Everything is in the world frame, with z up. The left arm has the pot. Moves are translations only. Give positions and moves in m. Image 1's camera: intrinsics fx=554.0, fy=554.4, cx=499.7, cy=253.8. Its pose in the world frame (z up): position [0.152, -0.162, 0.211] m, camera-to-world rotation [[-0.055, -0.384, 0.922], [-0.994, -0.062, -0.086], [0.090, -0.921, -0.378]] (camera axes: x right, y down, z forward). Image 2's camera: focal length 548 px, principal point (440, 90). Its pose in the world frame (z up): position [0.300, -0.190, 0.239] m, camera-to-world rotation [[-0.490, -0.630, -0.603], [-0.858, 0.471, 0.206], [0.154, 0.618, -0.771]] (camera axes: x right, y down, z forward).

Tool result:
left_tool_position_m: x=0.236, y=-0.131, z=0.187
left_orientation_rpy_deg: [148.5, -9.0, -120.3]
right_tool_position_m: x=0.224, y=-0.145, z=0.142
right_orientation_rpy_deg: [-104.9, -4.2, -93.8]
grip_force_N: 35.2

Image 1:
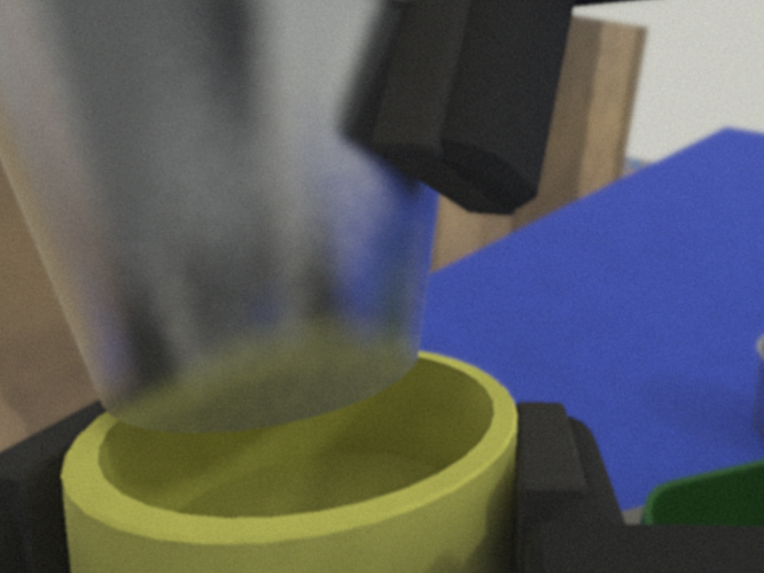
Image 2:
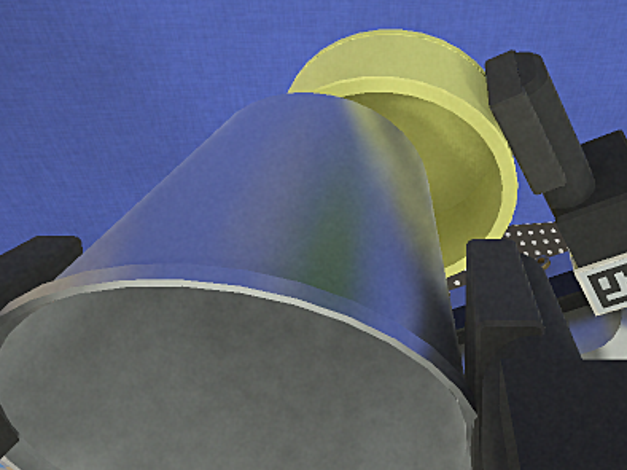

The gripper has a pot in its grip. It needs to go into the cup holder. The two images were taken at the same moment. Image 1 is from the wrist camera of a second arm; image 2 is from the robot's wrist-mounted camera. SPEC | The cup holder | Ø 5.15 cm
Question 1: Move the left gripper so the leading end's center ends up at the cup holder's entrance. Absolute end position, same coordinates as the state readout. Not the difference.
x=0.224, y=-0.140, z=0.187
